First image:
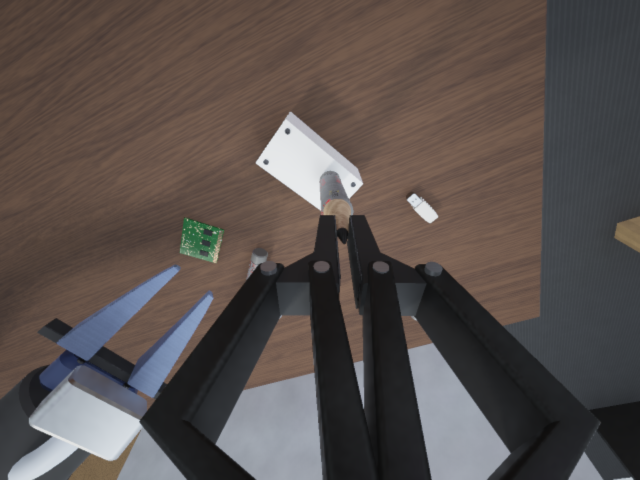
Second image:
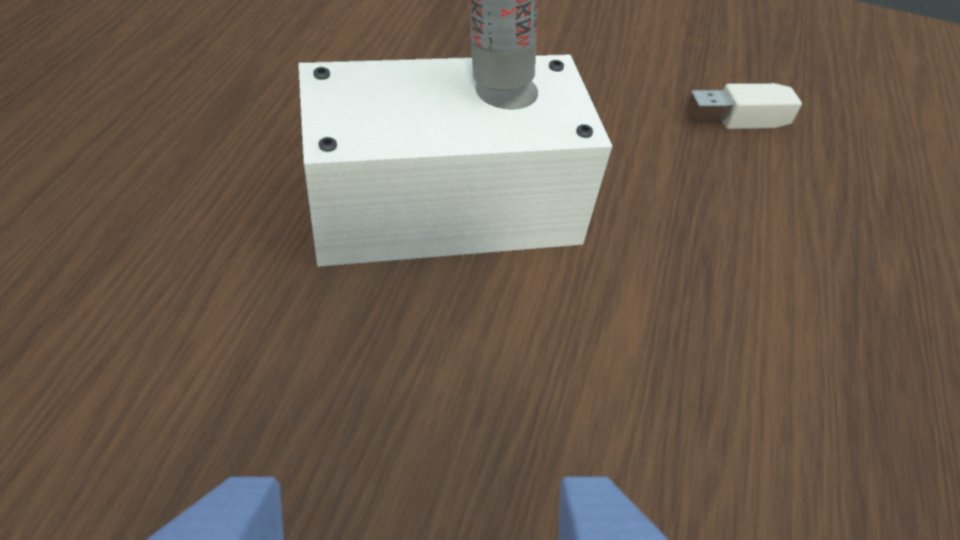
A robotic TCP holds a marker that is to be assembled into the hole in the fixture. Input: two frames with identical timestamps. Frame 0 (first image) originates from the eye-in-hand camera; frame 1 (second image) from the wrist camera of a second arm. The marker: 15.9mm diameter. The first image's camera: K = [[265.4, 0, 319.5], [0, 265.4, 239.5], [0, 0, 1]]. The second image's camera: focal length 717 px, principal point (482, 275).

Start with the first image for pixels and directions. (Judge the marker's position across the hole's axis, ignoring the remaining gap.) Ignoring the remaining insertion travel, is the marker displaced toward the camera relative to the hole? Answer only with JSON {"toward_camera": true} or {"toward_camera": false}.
{"toward_camera": true}

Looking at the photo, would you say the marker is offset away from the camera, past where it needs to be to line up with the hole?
No

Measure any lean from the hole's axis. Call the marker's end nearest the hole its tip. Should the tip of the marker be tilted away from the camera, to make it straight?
No

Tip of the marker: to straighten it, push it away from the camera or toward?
Toward

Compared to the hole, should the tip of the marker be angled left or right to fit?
Right.

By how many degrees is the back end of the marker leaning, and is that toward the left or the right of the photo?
2°, toward the right.
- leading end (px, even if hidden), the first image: (329, 181)
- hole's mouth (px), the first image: (330, 181)
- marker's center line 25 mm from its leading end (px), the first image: (331, 188)
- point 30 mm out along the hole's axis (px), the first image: (331, 197)
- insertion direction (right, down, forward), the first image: [0.00, -0.55, 0.84]
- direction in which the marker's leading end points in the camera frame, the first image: [-0.01, -0.40, 0.92]
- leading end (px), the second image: (504, 77)
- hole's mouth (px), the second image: (507, 89)
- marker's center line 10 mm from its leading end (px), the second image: (503, 40)
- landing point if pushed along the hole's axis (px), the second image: (502, 88)
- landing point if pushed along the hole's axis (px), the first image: (329, 179)
